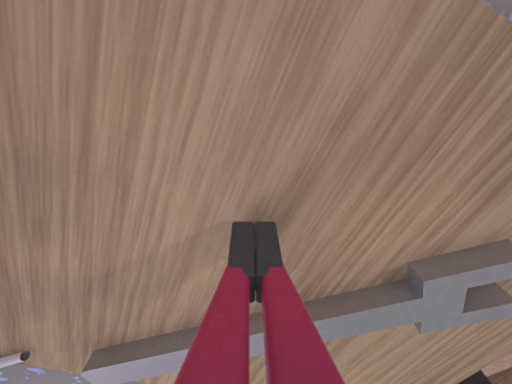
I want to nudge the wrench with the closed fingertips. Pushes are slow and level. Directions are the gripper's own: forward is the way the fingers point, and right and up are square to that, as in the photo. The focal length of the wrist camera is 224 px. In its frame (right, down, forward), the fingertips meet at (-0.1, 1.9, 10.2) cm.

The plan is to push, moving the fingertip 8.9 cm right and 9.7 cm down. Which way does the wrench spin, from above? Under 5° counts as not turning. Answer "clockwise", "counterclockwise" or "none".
clockwise

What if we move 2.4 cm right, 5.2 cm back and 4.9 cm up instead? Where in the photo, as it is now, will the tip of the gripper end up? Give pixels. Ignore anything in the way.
(421, 192)
